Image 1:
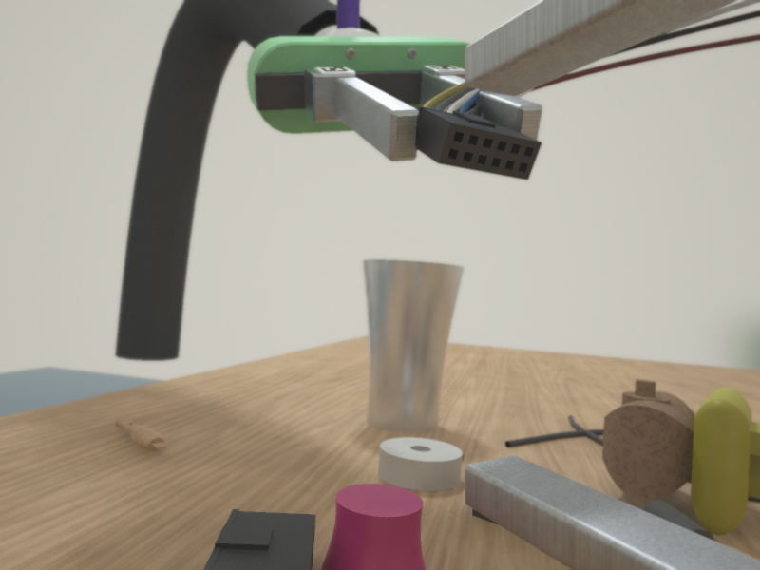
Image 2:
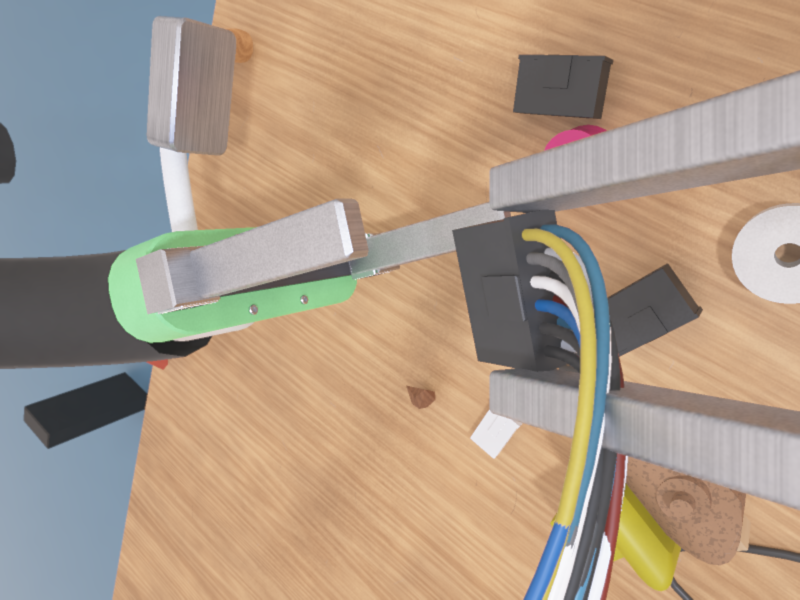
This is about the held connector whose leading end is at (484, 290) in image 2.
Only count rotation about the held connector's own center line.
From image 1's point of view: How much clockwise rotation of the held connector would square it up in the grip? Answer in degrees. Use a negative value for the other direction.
-13
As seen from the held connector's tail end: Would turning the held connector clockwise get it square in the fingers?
Yes
